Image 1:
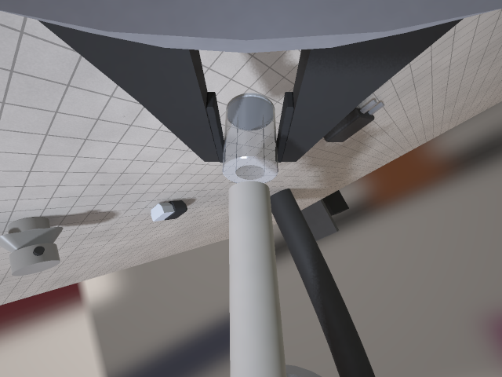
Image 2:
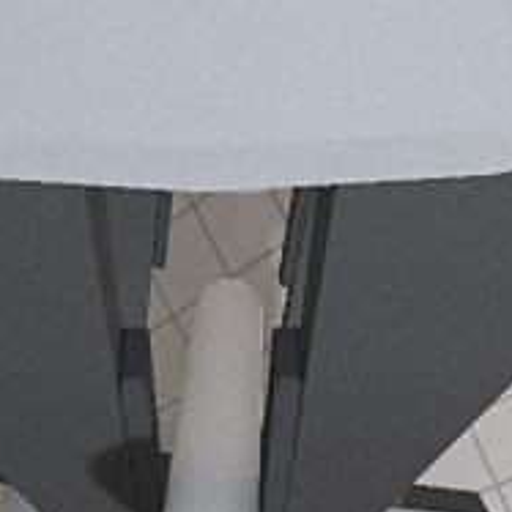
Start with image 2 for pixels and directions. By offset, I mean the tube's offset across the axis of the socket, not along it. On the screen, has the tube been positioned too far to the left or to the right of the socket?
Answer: It has been positioned too far to the left.

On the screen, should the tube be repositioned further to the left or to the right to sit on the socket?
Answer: It should be repositioned further to the right.

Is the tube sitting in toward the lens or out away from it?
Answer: out

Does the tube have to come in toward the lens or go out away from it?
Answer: in

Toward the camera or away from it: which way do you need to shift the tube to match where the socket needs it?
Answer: Toward

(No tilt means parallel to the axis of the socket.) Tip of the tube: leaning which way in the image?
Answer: Right

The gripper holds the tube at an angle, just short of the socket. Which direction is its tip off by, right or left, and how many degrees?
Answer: Right, 3 degrees

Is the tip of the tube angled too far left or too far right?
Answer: Too far right
